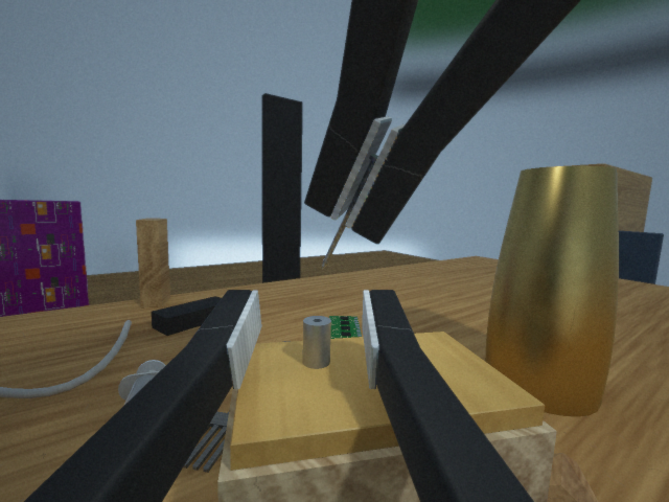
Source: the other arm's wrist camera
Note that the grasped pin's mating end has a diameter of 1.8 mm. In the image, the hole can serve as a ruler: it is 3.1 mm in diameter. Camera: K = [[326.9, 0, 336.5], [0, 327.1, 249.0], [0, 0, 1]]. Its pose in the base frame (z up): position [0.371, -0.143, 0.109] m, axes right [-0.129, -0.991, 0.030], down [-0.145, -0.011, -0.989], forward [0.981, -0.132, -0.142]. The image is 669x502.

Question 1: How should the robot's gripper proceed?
Swing the grasped pin's back end 20° left and 25° away from the camera, pivoting on its tip. Move the grasped pin 1.3 mm left and 1.2 mm towards the camera. Then slide it straight in.
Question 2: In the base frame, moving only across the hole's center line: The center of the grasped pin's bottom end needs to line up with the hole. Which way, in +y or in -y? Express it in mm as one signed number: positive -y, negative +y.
-1.3
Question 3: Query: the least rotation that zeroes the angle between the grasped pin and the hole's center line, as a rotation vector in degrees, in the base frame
[-18, 26, 0]
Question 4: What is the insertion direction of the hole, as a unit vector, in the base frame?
[0.00, 0.00, -1.00]
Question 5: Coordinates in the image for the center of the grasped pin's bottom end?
(322, 269)
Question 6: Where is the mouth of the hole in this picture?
(317, 320)
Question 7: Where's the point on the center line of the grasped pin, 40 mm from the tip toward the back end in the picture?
(372, 163)
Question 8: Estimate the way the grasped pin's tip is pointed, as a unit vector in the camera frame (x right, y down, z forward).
[-0.38, 0.78, 0.50]
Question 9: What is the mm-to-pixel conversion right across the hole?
2.9
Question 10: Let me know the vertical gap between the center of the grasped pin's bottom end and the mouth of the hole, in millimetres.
18.0 mm
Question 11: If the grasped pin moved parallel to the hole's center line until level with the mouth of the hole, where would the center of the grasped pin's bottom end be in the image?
(320, 319)
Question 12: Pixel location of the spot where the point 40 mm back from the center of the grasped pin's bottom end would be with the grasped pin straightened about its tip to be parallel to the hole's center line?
(324, 149)
